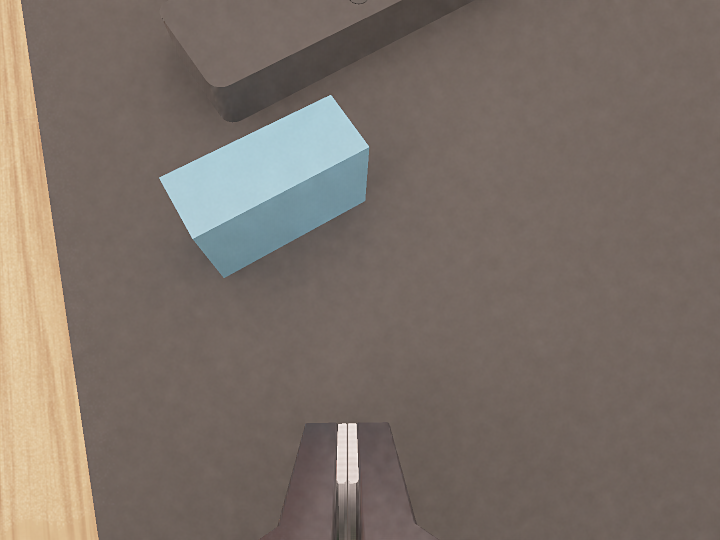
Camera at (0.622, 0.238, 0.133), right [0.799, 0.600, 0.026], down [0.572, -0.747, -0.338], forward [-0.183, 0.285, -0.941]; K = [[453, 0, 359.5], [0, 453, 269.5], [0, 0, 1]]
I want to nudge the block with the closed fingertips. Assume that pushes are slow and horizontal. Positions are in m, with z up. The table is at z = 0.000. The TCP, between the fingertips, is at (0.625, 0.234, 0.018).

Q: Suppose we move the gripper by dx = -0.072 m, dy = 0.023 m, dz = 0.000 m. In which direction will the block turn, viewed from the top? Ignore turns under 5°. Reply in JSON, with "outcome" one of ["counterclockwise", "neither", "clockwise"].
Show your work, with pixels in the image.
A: The push goes from (347, 458) to (190, 219).
In the image, it goes mostly up.
The center of mass is at (274, 190). Projected to the push's height, it's at (273, 185).
The push's line passes left of the center of mass.
Pushing up, left of the center of mass, turns it clockwise.
Answer: {"outcome": "clockwise"}

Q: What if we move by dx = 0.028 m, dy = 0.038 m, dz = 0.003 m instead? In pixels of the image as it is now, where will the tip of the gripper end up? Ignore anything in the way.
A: (536, 400)

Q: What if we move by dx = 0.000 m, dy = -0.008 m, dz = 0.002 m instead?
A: (326, 488)

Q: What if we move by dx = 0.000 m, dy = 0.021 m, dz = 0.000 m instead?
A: (397, 386)

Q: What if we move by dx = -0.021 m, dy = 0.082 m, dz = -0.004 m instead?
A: (458, 178)

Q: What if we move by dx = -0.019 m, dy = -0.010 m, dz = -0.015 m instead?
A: (269, 443)
